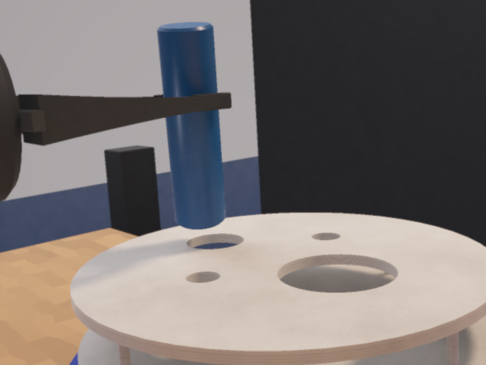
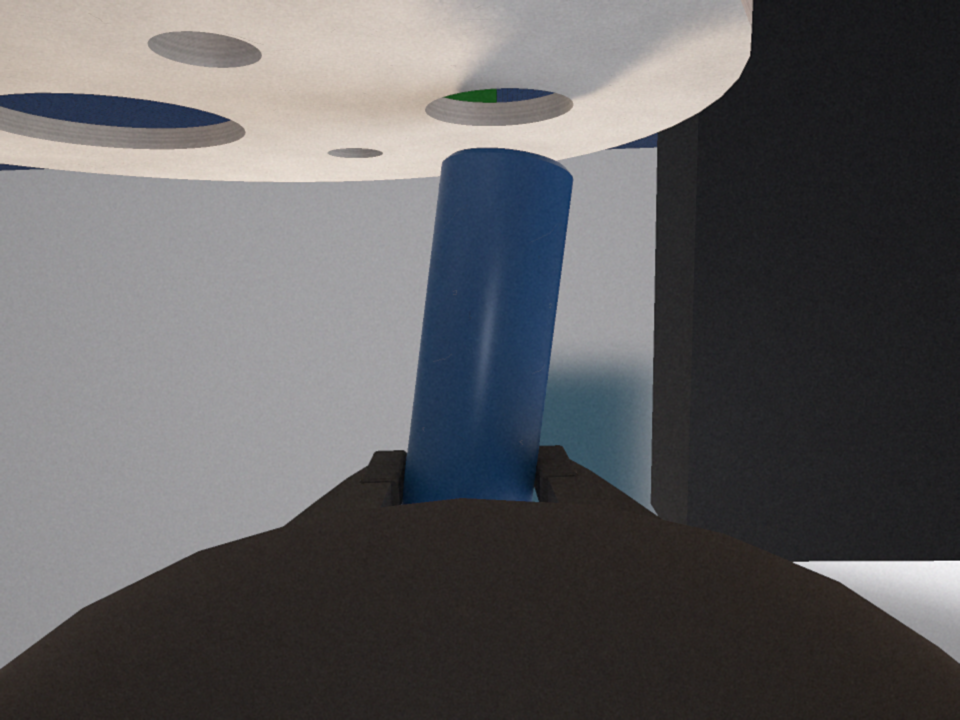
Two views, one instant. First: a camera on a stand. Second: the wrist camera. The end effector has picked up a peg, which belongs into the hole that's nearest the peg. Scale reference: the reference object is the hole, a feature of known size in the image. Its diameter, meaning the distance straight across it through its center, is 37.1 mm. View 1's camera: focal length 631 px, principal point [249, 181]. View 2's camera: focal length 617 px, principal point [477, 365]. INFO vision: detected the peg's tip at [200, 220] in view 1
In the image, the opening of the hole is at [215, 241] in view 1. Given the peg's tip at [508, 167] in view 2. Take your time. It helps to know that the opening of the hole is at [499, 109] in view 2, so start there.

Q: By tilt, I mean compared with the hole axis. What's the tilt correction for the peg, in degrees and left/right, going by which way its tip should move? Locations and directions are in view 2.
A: 8° left
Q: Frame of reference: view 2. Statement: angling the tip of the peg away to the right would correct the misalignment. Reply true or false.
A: false
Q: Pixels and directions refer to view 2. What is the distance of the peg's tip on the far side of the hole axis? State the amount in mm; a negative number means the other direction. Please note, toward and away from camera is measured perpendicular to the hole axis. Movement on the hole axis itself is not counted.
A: -8.9
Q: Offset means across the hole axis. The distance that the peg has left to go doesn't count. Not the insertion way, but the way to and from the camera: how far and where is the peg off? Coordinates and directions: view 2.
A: 8.9 mm too close to the camera
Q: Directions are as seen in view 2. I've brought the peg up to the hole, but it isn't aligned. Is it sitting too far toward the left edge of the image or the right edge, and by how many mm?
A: The right edge, 2.0 mm
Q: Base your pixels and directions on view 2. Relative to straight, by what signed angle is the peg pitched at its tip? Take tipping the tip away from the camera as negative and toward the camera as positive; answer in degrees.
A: -7°
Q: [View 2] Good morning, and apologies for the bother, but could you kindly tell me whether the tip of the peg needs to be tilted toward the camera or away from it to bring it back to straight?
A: Toward
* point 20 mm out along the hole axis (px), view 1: [213, 210]
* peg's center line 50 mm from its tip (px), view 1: [194, 144]
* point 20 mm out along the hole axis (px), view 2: [500, 191]
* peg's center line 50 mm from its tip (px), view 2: [482, 373]
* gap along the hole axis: 15.4 mm
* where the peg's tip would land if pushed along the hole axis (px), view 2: [506, 99]
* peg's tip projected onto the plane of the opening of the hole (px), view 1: [202, 243]
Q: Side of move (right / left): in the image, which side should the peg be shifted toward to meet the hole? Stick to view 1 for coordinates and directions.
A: Right
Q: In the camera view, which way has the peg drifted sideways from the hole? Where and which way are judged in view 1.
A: To the left
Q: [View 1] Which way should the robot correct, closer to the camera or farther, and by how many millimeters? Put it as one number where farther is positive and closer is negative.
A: +3.8 mm
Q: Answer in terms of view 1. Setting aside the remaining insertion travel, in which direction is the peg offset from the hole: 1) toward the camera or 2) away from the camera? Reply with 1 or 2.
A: 1
